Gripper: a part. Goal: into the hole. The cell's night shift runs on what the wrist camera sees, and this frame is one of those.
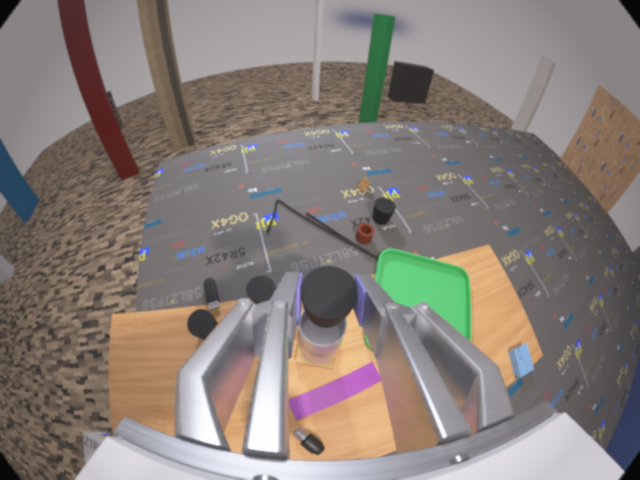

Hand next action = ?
Move the part 8 mm nearer to the camera. Then slide it straight in.
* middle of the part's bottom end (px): (325, 309)
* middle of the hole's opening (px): (323, 323)
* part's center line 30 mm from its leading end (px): (329, 292)
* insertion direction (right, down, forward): [-0.05, 0.59, 0.81]
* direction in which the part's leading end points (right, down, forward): [-0.05, 0.59, 0.81]
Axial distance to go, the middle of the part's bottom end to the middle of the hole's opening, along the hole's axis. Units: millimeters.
Can't tell exactly at this size: about 0 to 16 mm. A closer look would help.
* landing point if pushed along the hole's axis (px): (324, 313)
